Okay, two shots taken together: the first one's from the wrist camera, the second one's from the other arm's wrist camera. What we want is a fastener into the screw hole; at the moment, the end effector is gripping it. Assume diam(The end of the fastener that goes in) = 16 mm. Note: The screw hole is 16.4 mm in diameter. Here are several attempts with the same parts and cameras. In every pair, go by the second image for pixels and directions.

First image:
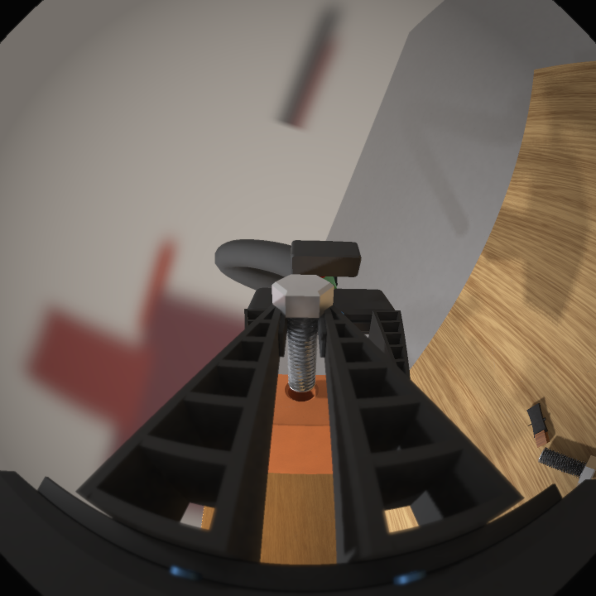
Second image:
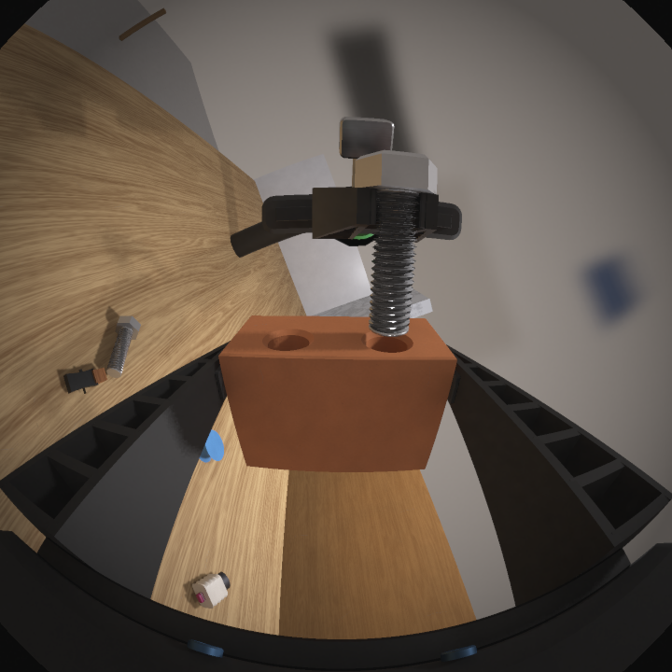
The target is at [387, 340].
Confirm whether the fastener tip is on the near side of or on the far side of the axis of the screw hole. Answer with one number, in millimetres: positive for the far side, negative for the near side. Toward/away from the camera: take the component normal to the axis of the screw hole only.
0
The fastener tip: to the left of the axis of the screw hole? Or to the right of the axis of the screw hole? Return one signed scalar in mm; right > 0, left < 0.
0
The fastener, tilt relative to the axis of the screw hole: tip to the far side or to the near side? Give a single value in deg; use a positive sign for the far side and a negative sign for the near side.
0
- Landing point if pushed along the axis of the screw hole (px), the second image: [387, 340]

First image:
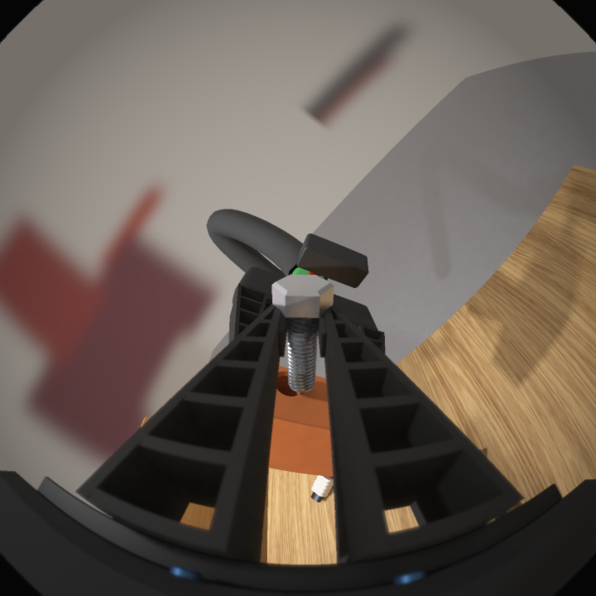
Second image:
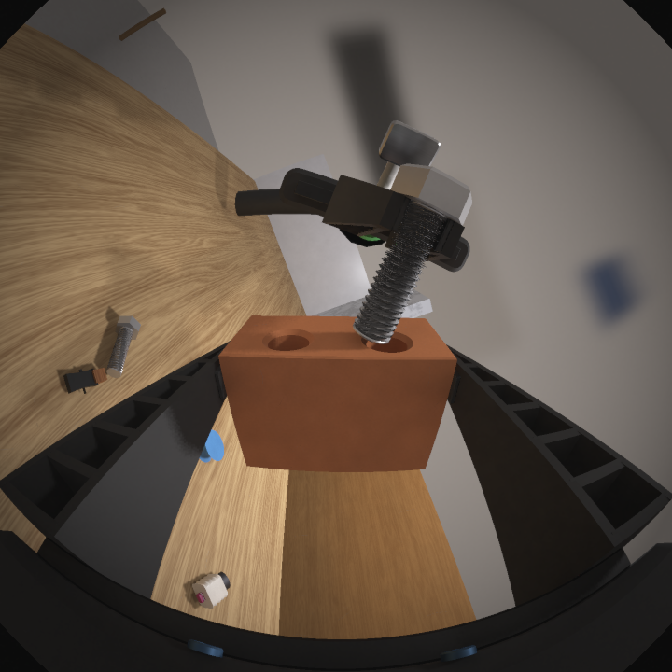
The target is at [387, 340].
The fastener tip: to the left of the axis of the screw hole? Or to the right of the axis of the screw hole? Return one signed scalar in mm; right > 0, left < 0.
-7
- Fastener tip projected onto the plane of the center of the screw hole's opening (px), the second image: [370, 340]

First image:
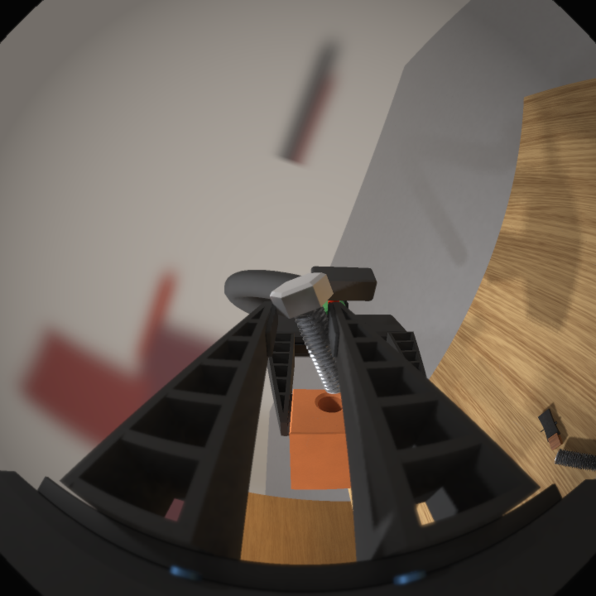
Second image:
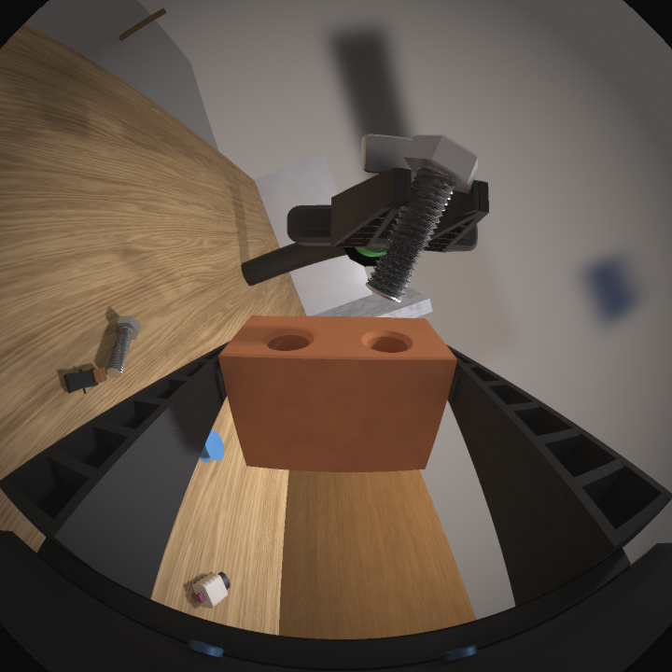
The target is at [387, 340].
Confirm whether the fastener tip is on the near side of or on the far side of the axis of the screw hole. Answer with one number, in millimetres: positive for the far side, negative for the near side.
6
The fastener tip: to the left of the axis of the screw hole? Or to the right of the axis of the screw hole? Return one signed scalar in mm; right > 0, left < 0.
-3
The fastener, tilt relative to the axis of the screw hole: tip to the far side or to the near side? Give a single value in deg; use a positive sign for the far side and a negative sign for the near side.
-5
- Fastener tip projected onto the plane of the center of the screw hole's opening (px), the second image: [379, 334]

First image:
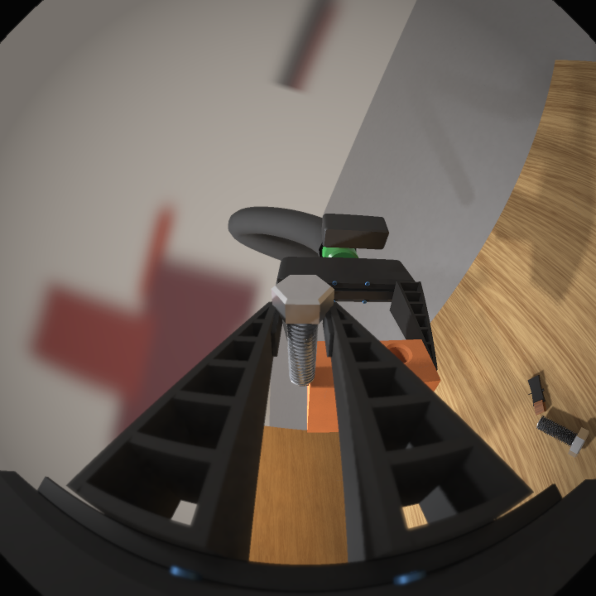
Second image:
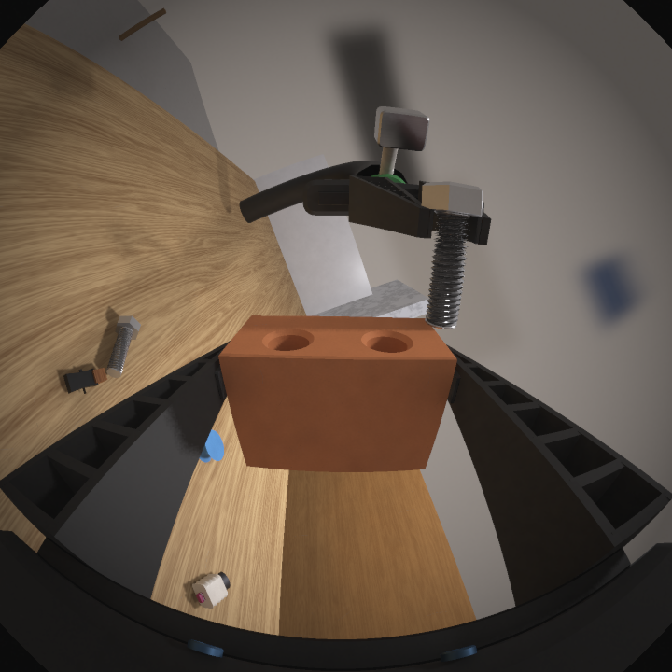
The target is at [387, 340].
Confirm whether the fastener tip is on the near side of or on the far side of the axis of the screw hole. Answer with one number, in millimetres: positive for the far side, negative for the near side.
27
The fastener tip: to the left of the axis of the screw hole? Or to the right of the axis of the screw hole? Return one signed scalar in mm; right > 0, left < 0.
22
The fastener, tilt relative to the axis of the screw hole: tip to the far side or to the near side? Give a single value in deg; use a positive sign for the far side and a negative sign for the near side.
0
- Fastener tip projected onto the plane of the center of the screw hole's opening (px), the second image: [440, 324]

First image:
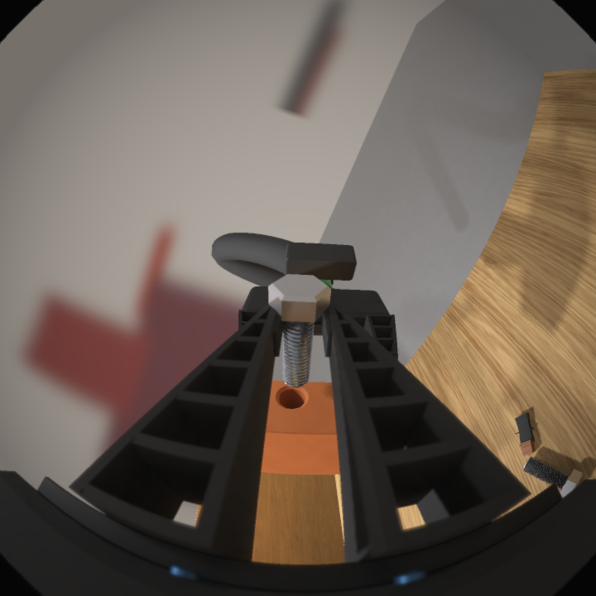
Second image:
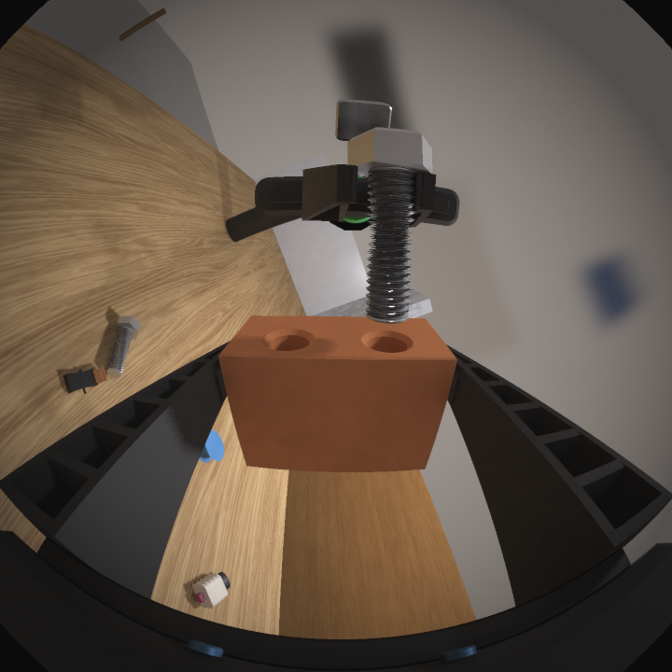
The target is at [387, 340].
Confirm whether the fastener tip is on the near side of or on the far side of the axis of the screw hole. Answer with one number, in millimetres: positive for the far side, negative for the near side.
-5
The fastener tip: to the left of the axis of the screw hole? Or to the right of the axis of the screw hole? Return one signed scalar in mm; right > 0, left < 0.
-1
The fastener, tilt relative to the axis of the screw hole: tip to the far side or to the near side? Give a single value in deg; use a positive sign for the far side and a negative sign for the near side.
-3
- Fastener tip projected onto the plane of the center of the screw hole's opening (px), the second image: [384, 346]
